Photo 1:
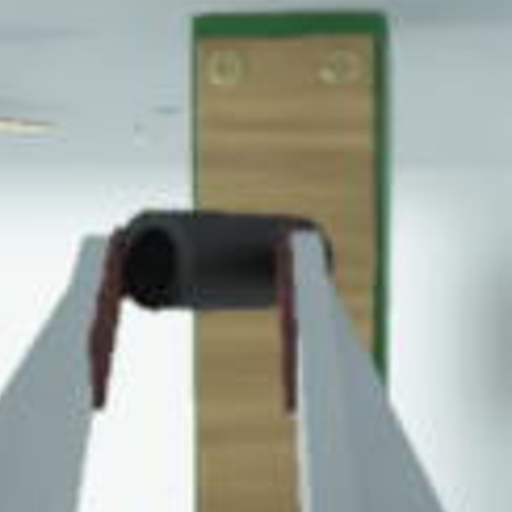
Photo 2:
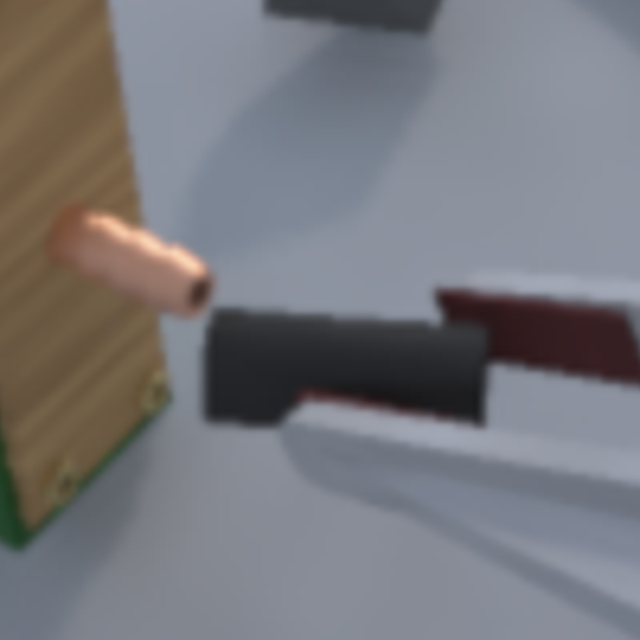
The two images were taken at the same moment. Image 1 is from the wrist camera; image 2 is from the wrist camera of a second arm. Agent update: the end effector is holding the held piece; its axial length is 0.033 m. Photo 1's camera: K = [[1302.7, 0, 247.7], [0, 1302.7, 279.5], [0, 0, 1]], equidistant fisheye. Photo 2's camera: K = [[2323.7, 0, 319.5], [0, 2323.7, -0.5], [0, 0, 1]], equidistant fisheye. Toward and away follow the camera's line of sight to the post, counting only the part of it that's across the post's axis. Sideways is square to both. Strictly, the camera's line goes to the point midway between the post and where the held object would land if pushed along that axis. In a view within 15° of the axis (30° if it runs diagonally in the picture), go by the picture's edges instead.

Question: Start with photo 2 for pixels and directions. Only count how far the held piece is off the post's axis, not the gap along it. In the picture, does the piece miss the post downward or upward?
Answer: It misses downward in the picture.

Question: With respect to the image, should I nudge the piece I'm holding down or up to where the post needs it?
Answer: up

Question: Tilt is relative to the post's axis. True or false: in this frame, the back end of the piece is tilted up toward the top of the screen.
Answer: True

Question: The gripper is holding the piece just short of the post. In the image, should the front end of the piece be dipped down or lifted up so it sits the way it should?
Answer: up

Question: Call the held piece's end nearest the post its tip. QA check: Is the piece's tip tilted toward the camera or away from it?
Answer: The tip is tilted 18.9° toward the camera.
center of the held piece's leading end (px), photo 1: [295, 261]
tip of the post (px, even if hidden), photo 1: [259, 281]
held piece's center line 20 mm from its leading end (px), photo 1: [214, 261]
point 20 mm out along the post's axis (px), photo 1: [238, 288]
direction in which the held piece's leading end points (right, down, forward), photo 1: [0.60, 0.00, 0.80]
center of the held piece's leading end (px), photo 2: [210, 365]
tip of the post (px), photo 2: [199, 294]
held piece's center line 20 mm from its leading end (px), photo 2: [375, 377]
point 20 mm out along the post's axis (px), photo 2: [332, 355]
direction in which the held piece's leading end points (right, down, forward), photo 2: [-0.99, -0.05, 0.13]
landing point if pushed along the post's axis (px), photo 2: [169, 345]
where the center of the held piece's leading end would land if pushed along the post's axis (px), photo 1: [300, 260]

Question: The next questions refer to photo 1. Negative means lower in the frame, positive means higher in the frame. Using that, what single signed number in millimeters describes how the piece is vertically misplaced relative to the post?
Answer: +3.4 mm

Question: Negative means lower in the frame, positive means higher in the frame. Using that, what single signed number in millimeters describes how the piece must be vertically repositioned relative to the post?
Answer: -3.4 mm
